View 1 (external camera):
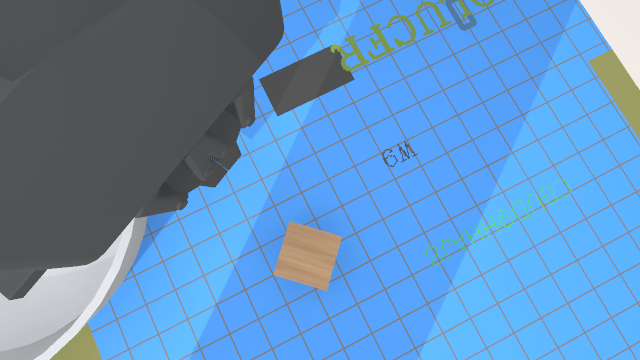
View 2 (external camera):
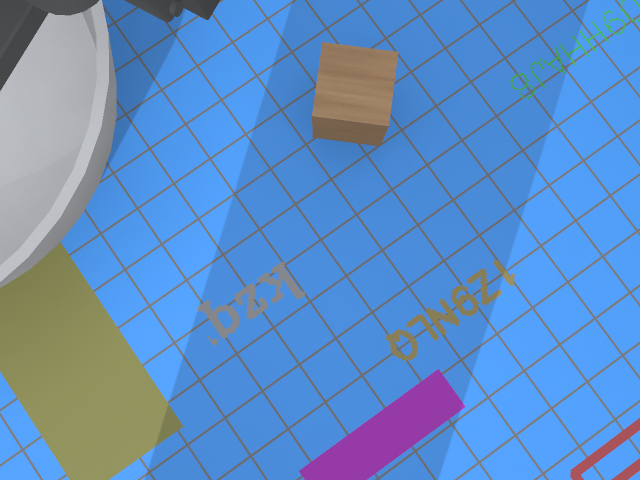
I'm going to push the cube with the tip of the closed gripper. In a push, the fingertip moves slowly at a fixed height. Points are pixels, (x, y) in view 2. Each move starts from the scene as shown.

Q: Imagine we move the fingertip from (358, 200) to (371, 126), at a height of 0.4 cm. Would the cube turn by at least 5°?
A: Yes.

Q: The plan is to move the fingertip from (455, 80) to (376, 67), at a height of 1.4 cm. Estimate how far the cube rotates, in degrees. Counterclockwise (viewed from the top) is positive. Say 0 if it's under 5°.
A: 37
